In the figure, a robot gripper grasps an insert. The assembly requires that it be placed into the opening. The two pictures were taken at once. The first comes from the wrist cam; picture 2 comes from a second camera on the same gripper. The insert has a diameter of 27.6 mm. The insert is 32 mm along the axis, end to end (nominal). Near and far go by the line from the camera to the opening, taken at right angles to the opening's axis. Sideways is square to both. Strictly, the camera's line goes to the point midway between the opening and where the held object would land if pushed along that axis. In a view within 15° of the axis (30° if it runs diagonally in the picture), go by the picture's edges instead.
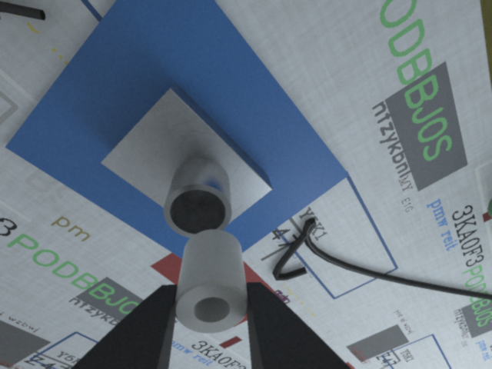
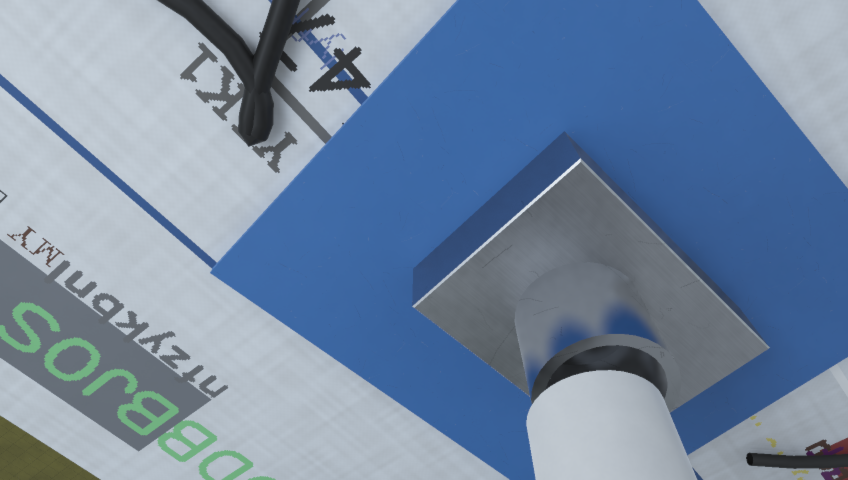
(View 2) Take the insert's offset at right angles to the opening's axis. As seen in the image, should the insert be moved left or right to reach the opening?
Right

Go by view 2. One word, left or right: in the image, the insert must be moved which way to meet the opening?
right

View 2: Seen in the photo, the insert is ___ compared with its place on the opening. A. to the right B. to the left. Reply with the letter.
B

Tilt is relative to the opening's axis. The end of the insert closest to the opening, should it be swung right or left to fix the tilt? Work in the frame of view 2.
It should be swung left.

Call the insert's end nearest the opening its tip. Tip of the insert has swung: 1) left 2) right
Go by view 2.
2

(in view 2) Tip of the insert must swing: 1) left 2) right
1

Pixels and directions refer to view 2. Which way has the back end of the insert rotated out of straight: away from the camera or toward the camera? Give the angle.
Away from the camera, 5°

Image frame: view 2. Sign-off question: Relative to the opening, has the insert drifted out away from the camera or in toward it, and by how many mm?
In toward the camera, 12 mm

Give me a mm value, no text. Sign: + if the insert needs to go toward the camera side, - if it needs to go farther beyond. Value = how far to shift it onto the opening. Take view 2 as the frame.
-12

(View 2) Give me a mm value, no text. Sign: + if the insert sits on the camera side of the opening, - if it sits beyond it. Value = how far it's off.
12
